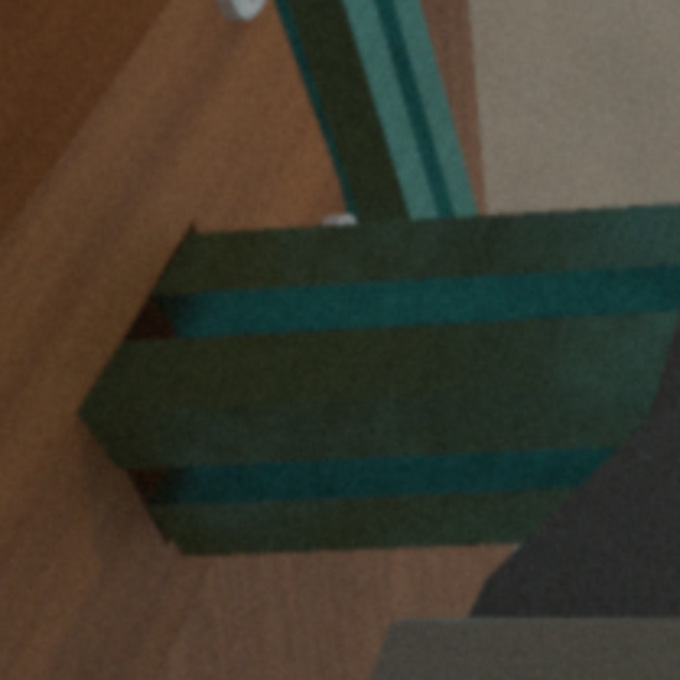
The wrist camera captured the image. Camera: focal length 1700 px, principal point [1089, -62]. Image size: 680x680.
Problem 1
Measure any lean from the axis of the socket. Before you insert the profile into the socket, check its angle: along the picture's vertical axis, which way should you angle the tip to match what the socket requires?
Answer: Up

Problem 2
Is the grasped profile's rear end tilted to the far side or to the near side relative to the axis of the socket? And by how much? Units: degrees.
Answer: 7 degrees to the near side

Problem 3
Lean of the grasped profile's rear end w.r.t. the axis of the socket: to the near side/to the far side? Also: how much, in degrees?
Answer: 7 degrees to the near side

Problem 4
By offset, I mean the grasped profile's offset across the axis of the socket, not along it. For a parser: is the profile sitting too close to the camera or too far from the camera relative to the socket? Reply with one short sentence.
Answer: It is too close to the camera.

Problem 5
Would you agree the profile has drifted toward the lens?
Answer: Yes

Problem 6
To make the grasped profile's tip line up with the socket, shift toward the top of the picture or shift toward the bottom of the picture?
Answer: Up

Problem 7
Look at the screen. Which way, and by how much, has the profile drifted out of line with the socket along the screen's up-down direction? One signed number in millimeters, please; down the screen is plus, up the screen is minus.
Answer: +1 mm
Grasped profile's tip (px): [187, 392]
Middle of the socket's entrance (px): [179, 381]
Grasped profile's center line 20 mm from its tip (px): [398, 382]
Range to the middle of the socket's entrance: 18.0 cm
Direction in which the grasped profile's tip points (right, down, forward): [-0.99, 0.08, 0.11]
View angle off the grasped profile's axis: 56 degrees
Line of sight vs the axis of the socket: 63 degrees
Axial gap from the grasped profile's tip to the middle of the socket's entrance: 2 mm
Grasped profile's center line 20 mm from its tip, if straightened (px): [410, 392]
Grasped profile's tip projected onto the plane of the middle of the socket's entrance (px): [166, 392]
